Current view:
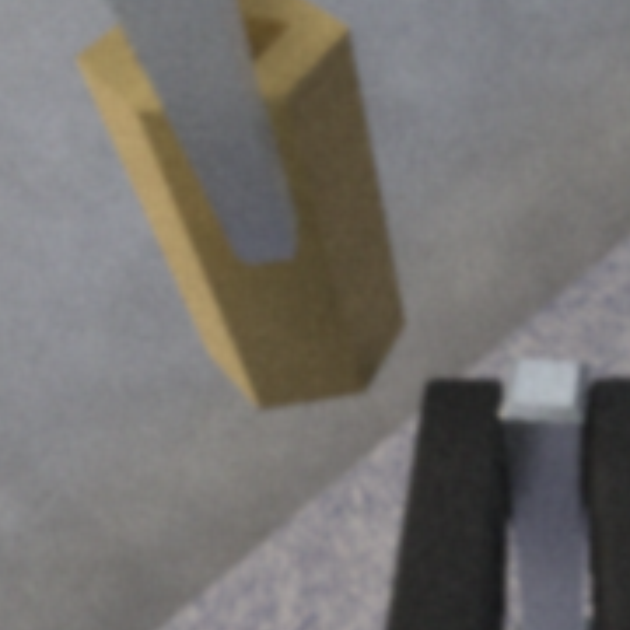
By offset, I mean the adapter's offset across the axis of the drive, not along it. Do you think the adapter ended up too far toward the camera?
No
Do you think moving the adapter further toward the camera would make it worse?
No
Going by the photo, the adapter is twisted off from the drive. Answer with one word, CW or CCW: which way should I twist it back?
CCW
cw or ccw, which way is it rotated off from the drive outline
cw
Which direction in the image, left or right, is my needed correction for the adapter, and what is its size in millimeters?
Right, 25.9 mm
